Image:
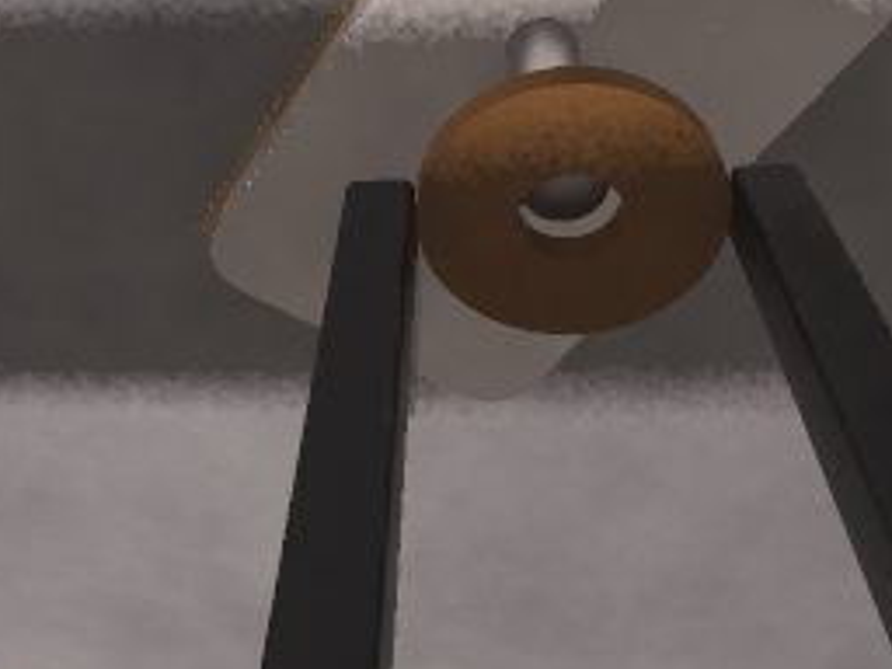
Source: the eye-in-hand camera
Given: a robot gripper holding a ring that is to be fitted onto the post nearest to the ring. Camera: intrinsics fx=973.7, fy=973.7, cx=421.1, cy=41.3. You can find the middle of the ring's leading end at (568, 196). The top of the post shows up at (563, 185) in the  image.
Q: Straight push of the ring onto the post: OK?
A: Yes. It's lined up and straight, so slide it straight on.
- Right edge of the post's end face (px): (609, 178)
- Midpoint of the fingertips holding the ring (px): (569, 198)
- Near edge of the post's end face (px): (557, 147)
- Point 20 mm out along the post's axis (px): (579, 281)
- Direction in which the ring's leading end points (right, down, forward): [0.03, -0.47, 0.88]
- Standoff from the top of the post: 3 mm
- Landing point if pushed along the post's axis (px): (566, 185)
